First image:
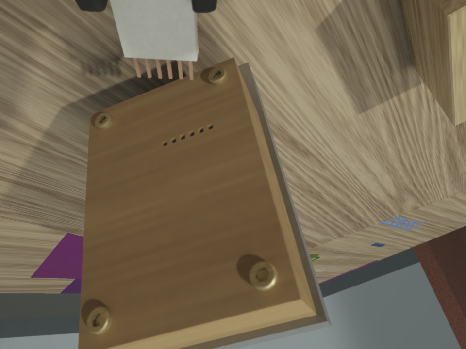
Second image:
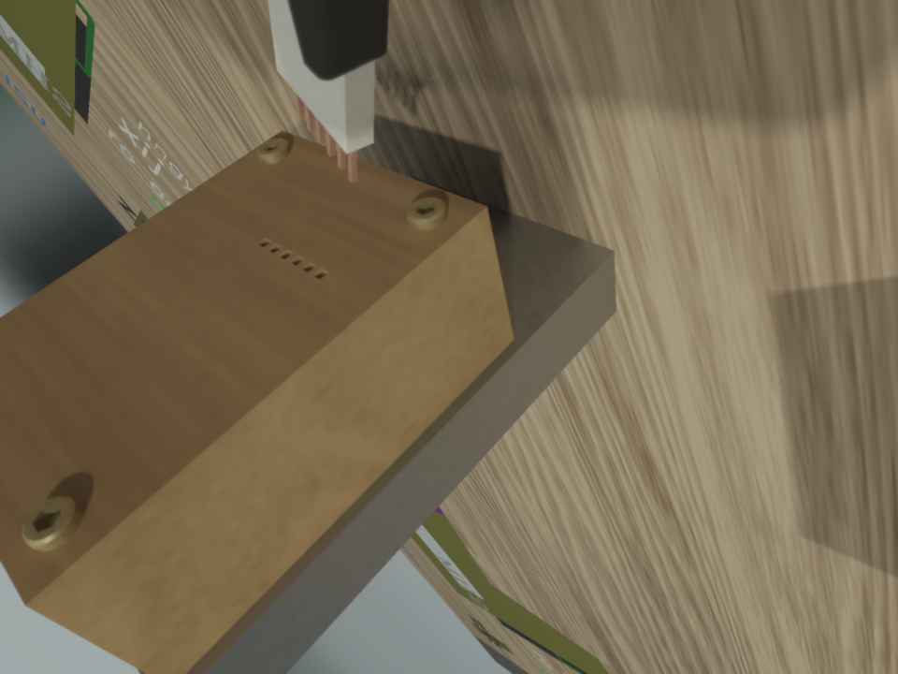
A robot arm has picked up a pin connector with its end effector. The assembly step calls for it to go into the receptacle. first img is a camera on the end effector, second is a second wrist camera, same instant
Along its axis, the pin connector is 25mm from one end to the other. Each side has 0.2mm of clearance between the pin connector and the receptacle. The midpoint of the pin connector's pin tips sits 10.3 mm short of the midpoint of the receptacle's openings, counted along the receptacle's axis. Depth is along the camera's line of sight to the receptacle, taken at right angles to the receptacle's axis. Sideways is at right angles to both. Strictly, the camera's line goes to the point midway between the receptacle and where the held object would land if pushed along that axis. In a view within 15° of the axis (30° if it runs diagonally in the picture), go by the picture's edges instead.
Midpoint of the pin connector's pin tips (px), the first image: (165, 77)
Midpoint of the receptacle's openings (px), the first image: (187, 135)
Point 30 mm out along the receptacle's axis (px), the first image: (115, 43)
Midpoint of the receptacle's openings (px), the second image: (291, 257)
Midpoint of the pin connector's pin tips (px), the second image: (326, 147)
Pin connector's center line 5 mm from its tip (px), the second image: (324, 116)
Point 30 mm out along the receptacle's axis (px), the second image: (176, 28)
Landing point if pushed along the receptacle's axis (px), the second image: (351, 213)
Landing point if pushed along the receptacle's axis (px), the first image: (184, 104)
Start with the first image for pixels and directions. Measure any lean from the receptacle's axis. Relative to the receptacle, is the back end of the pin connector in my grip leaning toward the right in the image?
Yes
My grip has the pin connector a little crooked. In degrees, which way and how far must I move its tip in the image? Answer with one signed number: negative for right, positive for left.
-21°
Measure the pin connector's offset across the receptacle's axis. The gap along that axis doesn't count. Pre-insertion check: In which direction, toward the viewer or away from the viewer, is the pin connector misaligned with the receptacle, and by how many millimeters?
Away from the viewer, 9.8 mm
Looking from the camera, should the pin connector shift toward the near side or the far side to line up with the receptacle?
Near side
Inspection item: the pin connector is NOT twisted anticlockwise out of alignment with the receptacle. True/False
True
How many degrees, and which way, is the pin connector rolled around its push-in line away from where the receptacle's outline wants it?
12° clockwise.
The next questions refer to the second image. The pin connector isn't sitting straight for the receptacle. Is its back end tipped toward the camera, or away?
Toward
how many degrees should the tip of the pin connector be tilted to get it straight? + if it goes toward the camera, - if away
+18°
